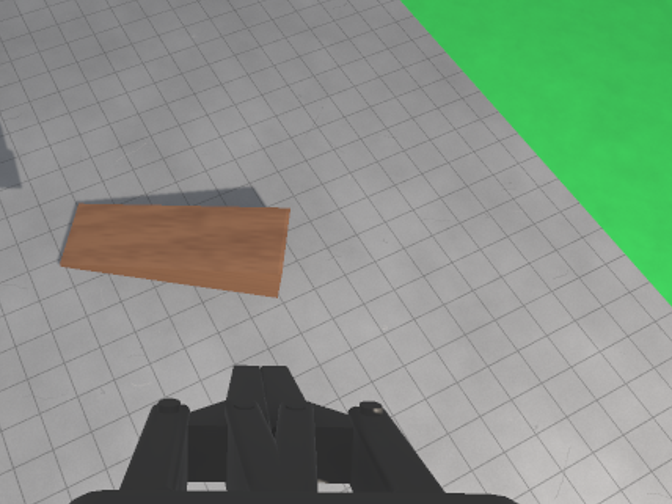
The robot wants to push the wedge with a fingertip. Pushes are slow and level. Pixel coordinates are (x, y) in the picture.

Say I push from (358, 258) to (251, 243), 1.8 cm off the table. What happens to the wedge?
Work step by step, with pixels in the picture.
In the picture, it goes mostly left.
The center of mass is at (203, 246). Projected to the push's height, it's at (202, 237).
The push's line passes through the center of mass.
Pushing left, through the center of mass, slides it with almost no turn.
Answer: It slides along with almost no turn.
